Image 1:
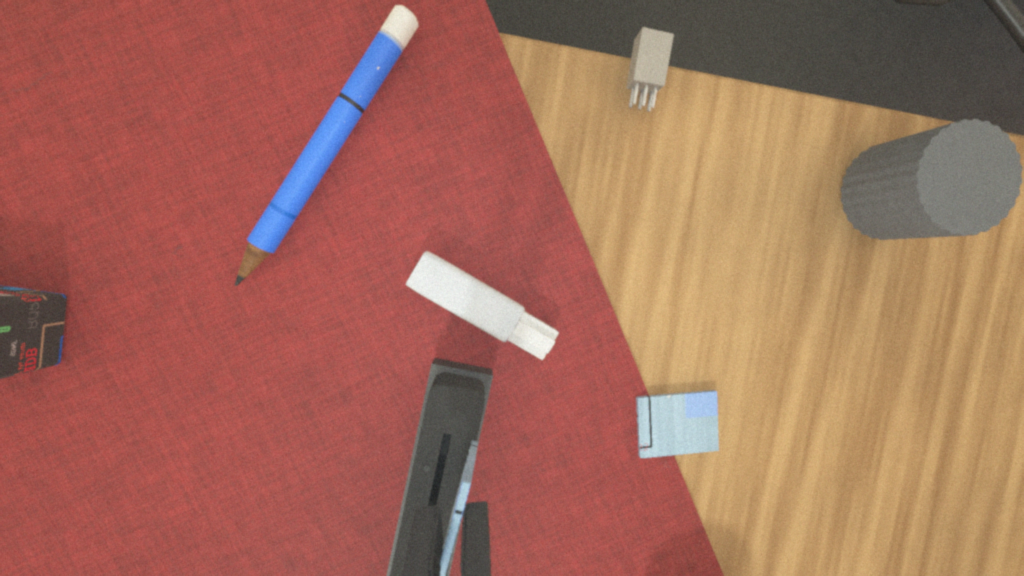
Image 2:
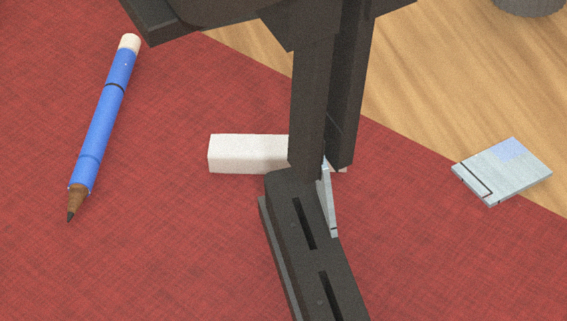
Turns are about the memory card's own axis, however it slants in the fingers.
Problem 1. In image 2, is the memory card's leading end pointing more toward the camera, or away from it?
Away

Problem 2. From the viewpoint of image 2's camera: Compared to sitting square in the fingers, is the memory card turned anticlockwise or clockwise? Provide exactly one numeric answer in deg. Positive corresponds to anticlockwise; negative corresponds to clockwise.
-19

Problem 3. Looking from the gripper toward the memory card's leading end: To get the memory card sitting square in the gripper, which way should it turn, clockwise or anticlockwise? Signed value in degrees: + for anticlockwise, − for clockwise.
19

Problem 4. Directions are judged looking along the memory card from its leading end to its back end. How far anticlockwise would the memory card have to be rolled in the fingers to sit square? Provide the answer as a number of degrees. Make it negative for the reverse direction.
-19

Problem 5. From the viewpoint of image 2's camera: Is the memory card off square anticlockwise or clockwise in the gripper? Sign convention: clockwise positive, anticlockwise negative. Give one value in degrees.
19
